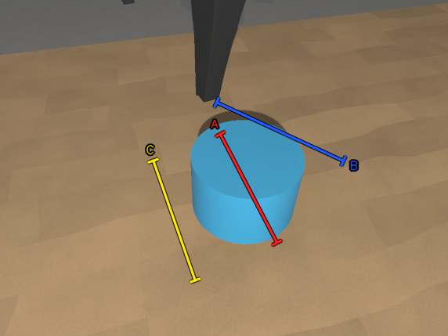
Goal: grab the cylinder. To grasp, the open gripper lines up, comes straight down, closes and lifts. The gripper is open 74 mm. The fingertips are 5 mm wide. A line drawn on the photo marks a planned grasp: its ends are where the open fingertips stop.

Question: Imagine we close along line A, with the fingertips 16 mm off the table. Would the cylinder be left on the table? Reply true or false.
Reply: false
